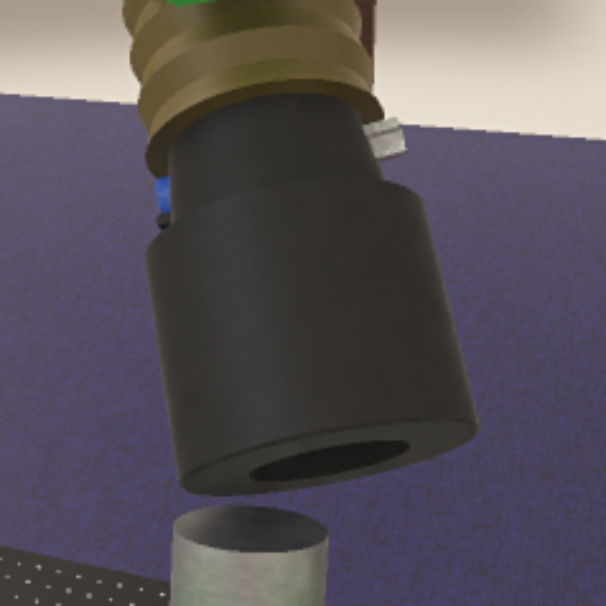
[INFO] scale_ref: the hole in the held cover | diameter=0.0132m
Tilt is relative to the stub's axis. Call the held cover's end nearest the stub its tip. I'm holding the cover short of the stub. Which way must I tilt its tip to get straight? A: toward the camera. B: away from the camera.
B
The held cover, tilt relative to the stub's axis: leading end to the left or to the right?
right
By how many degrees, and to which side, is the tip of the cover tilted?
14° to the right
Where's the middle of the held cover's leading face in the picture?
[329, 462]
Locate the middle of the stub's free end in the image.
[250, 527]
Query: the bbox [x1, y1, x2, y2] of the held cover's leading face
[179, 420, 480, 496]
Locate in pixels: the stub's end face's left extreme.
[173, 522]
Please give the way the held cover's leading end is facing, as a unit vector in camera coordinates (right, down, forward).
[0.17, 0.92, -0.34]
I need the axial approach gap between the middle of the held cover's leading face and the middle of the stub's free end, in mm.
5.7 mm
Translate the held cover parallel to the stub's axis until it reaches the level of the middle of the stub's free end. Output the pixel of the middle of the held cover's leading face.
[325, 532]
